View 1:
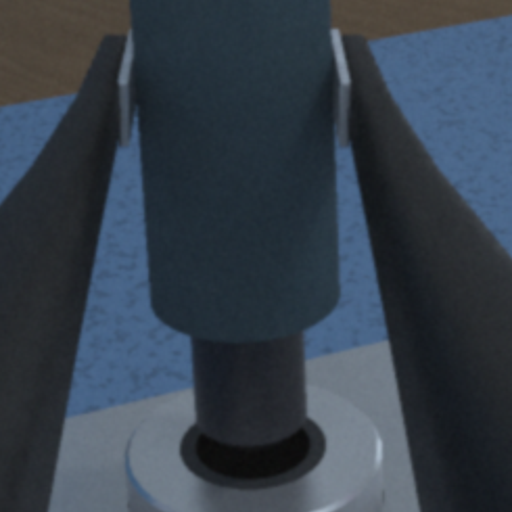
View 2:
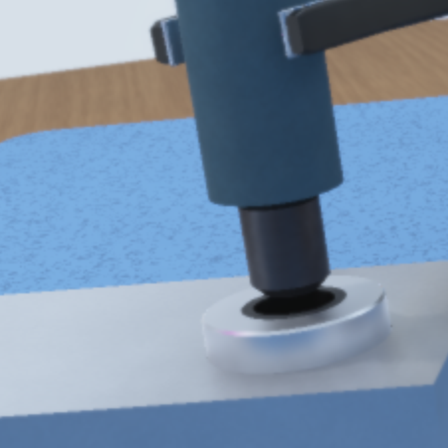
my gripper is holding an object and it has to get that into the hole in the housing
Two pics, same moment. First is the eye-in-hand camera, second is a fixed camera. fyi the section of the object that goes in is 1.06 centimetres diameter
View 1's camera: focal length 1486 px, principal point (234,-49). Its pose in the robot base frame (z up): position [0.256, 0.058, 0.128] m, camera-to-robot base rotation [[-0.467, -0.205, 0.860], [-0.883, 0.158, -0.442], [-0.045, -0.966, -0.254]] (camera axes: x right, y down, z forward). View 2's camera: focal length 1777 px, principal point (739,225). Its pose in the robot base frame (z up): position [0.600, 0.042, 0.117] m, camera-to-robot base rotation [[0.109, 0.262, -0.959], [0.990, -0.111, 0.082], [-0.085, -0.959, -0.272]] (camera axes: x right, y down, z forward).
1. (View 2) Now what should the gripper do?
It's lined up and straight, so slide it straight in.
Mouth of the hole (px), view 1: (252,445)
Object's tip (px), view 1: (252,428)
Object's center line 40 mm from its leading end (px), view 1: (231,25)
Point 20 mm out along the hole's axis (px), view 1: (243,252)
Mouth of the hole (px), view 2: (294,302)
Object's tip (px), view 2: (292,288)
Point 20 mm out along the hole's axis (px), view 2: (271,158)
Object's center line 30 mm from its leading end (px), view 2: (257,69)
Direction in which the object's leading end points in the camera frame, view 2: [0.08, 0.96, 0.27]
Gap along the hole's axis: 2 mm
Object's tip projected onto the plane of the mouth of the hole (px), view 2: (294,302)
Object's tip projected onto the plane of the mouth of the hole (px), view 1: (252,446)
